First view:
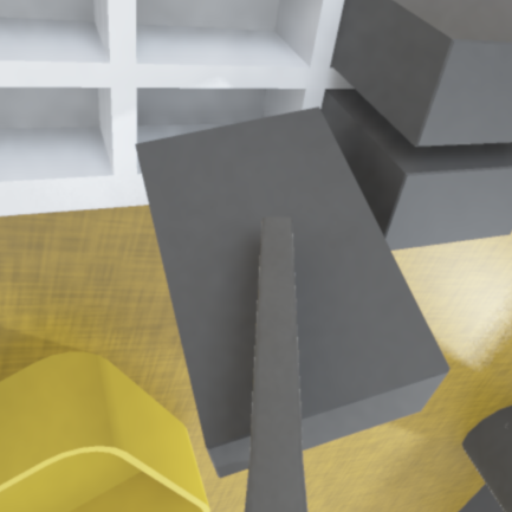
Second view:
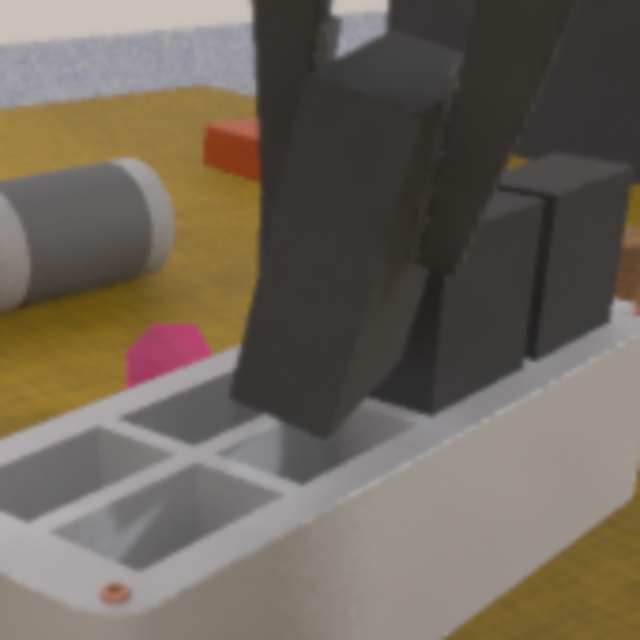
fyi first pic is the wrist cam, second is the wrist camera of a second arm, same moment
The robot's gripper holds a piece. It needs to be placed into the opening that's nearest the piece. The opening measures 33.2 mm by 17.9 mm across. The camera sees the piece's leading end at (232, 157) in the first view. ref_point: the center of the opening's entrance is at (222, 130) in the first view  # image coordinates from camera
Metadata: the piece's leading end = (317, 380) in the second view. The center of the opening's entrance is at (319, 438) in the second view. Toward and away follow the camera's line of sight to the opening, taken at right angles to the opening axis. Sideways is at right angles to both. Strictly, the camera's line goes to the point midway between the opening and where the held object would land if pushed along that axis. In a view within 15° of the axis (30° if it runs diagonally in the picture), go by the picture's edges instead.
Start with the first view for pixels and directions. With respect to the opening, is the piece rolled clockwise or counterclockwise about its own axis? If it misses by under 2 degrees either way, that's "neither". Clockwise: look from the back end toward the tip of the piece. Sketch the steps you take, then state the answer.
Across its tip, its midline runs from (144, 176) to (315, 140)
Matched to the opening, that would run from (142, 161) to (312, 154)
So it's rolled about 14° counterclockwise
Answer: counterclockwise
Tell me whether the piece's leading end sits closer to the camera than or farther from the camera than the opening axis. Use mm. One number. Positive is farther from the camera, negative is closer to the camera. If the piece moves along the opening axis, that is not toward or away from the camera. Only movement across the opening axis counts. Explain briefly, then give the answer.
The first view: tip at (232, 157), opening at (222, 130)
The second view: tip at (317, 380), opening at (319, 438)
Let g be the gap along the axis, d the offset away from the first view's camera, and s the offset to the right in the first view
s ≈ -0.9 mm
In the first view it looks 5.1 mm out along the axis: 0.54 g + 0.84 d + 0.01 s = 5.1
In the second view it looks 9.5 mm out along the axis: 0.92 g - 0.02 d + 0.39 s = 9.5
Solving: g = 10.7 mm, d = -0.8 mm
Answer: -0.8
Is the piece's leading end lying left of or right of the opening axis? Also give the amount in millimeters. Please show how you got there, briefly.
Tip at (232, 157), opening at (222, 130)
Gap along the axis ≈ 10.7 mm
Pushed straight in, it lands at (216, 130)
Its miss has a component of 4.6 px left
Scale that way ≈ 5.04 px/mm
Offset = 4.6 / 5.04 = 0.9 mm
Answer: left, 0.9 mm
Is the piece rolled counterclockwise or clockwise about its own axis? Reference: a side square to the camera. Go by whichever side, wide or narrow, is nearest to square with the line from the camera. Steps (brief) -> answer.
Across its tip, its midline runs from (144, 176) to (315, 140)
Square to the camera, that would run from (148, 186) to (315, 129)
So it's rolled about 10° clockwise
Answer: clockwise
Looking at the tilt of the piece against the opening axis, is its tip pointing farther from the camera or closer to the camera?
closer
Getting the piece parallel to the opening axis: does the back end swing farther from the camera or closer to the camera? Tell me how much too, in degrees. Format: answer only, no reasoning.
closer, 12 degrees
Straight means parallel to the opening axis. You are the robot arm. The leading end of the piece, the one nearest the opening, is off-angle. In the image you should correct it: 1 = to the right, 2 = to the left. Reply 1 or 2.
2
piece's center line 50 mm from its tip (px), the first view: (324, 413)
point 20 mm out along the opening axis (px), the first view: (255, 186)
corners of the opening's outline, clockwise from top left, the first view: (136, 87), (306, 88), (291, 165), (136, 174)
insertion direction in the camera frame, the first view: [-0.38, -0.63, 0.67]
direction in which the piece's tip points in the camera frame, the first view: [-0.32, -0.80, 0.51]
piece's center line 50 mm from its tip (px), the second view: (402, 82)
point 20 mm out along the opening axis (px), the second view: (325, 324)
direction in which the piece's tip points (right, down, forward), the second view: [-0.19, 0.78, 0.59]
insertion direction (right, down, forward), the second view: [-0.01, 0.89, 0.46]
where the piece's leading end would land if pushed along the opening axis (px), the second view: (313, 440)
